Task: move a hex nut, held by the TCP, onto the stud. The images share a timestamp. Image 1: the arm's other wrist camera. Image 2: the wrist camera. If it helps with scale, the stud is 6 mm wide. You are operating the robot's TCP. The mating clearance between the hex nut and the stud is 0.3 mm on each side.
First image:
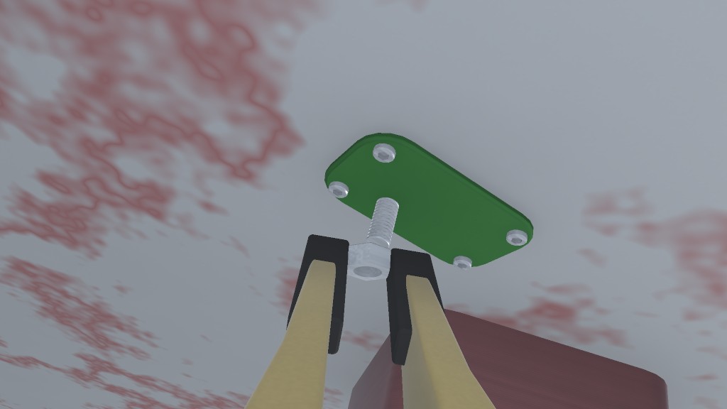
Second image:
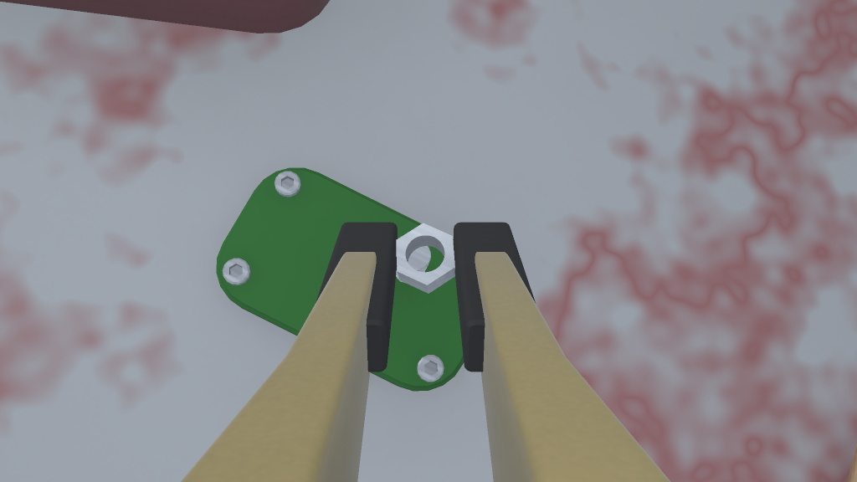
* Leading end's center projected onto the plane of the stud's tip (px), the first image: (373, 236)
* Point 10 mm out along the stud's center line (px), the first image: (368, 279)
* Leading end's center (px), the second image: (426, 263)
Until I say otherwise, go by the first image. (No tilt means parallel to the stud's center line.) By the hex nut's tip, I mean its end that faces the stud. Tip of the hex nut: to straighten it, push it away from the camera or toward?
Away
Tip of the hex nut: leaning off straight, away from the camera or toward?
Toward
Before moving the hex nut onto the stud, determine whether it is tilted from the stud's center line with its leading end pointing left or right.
Left
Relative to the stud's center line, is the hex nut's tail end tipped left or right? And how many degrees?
9.6° right
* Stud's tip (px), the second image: (415, 254)
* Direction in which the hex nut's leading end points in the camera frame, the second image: [0.05, 0.35, 0.94]
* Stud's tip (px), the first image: (377, 243)
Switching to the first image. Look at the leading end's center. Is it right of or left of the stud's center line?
Left
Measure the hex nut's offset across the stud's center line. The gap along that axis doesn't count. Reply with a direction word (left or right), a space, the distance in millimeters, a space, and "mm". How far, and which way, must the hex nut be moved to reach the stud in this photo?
right 1.5 mm
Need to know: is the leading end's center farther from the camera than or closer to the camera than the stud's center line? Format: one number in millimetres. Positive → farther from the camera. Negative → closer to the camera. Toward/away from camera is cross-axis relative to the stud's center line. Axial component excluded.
-2.7
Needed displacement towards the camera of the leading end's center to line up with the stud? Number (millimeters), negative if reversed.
-2.7
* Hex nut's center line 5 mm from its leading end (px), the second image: (425, 253)
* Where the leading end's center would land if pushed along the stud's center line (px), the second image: (423, 269)
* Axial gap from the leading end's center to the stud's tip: 4.3 mm
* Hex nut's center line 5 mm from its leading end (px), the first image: (367, 271)
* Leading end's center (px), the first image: (369, 251)
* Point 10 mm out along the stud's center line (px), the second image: (421, 240)
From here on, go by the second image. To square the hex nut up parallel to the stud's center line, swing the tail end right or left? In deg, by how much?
9.7° right
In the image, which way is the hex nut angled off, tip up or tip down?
Tip down
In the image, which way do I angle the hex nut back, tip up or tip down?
Tip up
